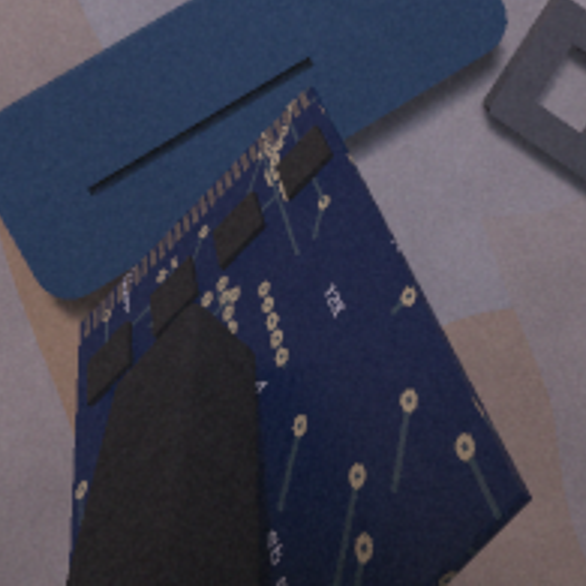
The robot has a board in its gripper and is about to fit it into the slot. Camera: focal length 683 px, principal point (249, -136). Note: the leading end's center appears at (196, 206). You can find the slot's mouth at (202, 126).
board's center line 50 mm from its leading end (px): (261, 572)
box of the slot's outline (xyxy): [87, 56, 314, 197]
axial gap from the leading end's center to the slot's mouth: 39.0 mm
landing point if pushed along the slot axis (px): (201, 124)
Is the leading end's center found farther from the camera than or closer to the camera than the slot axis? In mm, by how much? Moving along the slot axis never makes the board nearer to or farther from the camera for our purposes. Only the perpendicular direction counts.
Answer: closer, 0.4 mm
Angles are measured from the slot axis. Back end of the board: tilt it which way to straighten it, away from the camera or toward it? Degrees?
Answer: Toward the camera, 15°
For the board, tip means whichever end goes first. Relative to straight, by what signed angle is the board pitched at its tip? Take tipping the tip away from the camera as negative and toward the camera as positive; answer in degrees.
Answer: +15°
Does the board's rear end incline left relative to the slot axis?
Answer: no
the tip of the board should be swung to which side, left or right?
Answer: right
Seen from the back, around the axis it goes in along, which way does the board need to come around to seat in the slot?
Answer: Clockwise
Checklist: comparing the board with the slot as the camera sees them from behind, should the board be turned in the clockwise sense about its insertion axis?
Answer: Yes
